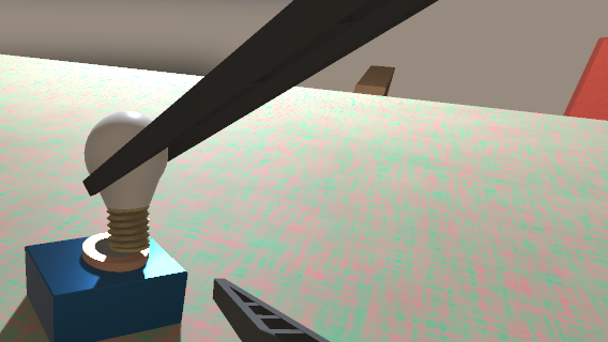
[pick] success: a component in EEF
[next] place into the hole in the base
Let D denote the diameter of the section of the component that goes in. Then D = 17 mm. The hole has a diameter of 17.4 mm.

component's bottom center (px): (129, 247)
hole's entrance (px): (115, 246)
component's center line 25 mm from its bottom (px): (127, 184)
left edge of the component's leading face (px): (109, 247)
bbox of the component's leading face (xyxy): [109, 241, 148, 252]
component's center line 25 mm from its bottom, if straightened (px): (133, 187)
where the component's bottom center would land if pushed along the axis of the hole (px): (128, 253)

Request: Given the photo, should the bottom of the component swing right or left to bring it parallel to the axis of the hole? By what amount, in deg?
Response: 5° left

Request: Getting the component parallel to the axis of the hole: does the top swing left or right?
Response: right

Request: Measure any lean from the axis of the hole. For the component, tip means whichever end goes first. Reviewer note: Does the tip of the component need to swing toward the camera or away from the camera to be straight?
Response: The tip needs to swing 12° away from the camera.

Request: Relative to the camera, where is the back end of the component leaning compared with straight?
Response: Away from the camera

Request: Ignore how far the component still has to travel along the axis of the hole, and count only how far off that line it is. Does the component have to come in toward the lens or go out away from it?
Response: out
